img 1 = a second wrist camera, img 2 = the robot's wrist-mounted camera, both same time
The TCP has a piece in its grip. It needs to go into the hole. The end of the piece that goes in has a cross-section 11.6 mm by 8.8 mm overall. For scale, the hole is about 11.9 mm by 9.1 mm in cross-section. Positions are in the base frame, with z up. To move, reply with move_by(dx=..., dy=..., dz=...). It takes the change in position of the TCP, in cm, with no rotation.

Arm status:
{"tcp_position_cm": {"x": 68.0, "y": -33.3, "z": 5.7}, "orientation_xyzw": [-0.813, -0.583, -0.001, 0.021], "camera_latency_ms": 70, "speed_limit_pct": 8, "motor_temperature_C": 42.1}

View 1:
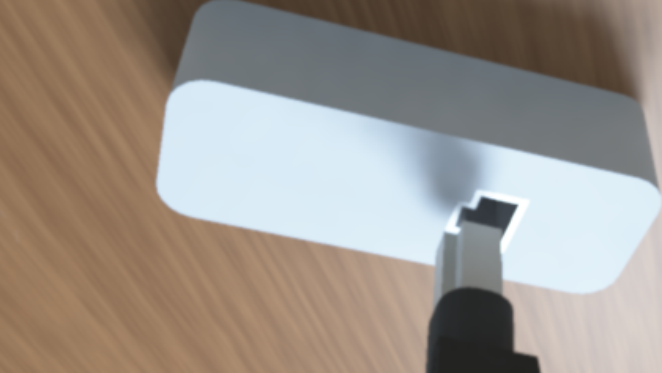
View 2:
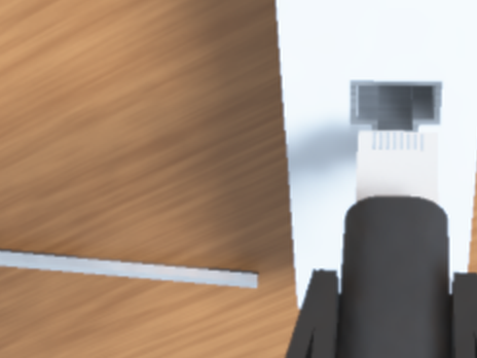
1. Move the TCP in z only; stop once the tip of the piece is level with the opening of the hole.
move_by(dx=0.0, dy=0.0, dz=-0.6)
